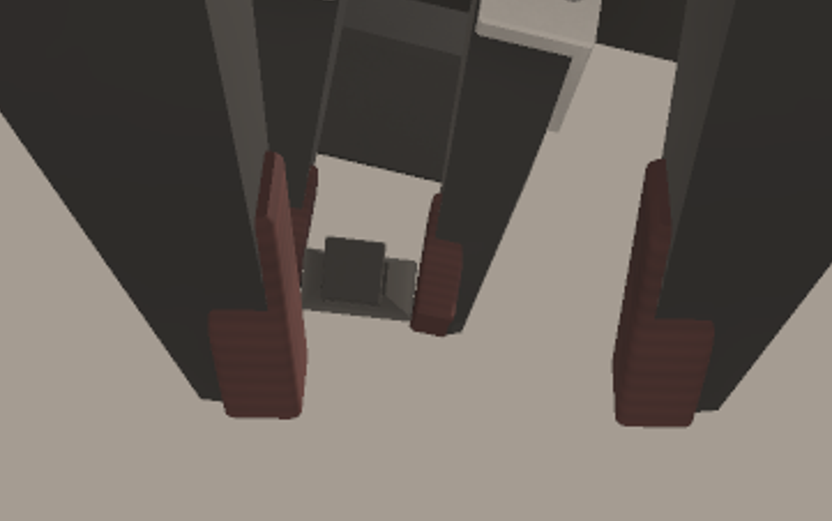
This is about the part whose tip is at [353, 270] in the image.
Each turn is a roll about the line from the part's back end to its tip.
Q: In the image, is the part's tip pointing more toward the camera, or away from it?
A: toward

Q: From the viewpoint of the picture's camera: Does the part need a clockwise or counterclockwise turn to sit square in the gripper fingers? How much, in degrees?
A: 5 degrees clockwise
